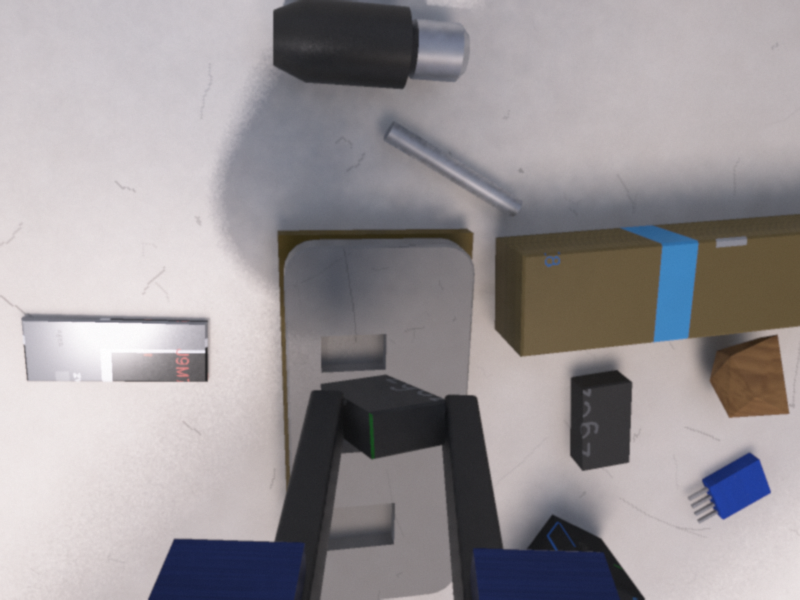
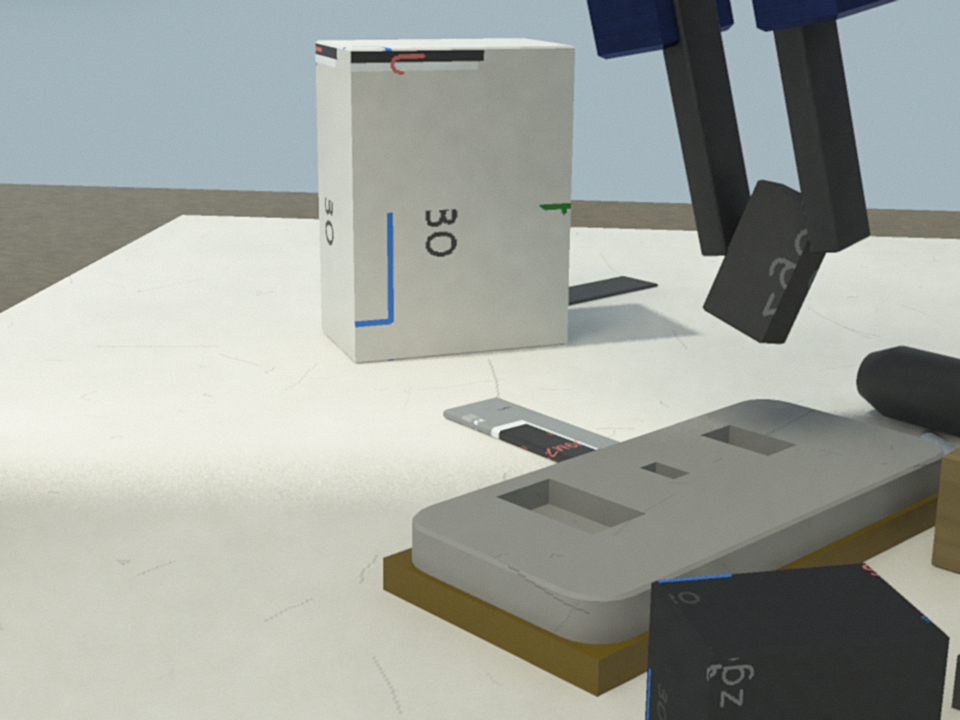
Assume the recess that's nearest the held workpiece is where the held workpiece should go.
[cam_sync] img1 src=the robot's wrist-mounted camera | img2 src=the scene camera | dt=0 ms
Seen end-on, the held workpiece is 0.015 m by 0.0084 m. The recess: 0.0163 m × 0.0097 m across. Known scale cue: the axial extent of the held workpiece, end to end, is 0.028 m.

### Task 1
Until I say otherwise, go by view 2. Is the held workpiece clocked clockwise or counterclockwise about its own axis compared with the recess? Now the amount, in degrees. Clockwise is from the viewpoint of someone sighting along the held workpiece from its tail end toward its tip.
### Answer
0°
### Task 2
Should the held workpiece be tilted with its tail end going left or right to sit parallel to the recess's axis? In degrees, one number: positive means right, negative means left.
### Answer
-20
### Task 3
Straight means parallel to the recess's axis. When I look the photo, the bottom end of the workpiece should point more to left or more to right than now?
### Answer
right
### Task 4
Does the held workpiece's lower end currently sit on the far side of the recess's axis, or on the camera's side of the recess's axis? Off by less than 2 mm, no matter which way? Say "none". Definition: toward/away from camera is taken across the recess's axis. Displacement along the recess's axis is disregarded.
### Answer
none
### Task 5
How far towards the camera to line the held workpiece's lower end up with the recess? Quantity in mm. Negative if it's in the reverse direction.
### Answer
0.5
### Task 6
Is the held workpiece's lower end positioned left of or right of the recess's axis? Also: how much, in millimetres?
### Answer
2.5 mm left
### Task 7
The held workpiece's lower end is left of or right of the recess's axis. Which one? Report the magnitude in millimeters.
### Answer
2.5 mm left
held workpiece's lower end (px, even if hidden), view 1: [354, 397]
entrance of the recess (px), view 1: [353, 353]
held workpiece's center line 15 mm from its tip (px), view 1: [382, 413]
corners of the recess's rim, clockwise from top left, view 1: [320, 336], [386, 333], [385, 369], [321, 372]
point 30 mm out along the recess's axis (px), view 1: [369, 408]
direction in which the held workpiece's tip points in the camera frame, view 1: [-0.43, -0.06, 0.90]
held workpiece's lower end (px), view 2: [742, 327]
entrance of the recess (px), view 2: [748, 439]
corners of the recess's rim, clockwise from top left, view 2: [699, 435], [729, 424], [797, 444], [768, 456]
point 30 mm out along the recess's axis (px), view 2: [757, 291]
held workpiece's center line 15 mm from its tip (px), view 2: [774, 256]
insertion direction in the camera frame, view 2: [-0.01, 0.96, 0.27]
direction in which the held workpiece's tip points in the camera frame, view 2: [-0.35, 0.89, 0.30]
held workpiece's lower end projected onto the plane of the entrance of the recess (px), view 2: [735, 438]
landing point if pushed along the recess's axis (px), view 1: [344, 357]
